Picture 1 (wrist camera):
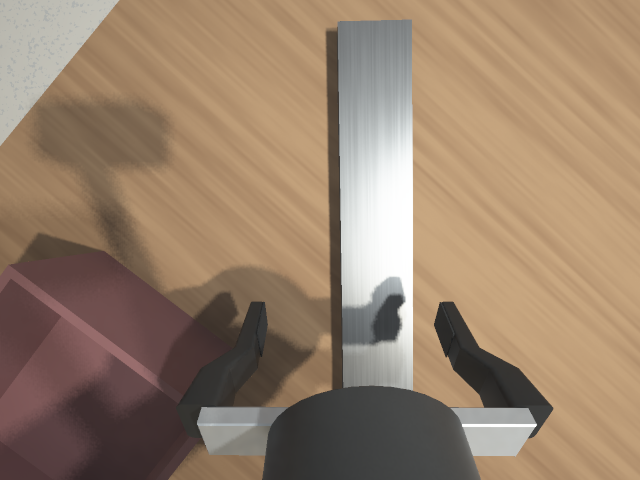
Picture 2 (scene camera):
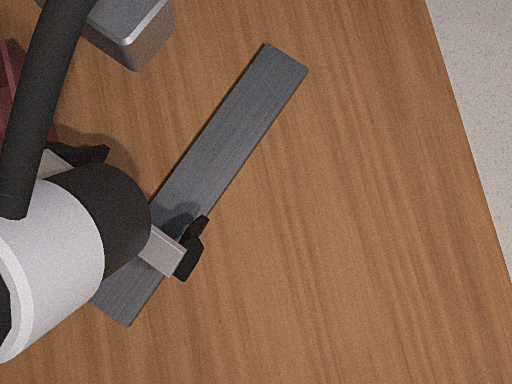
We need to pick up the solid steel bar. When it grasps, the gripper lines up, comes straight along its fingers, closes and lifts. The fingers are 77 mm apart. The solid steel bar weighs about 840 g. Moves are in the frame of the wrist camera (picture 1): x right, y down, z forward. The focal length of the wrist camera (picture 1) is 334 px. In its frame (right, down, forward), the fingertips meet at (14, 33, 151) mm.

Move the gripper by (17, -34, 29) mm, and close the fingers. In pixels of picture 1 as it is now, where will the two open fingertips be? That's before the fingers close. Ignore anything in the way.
(306, 238) and (449, 238)

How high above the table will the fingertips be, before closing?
11 mm

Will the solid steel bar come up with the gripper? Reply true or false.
true
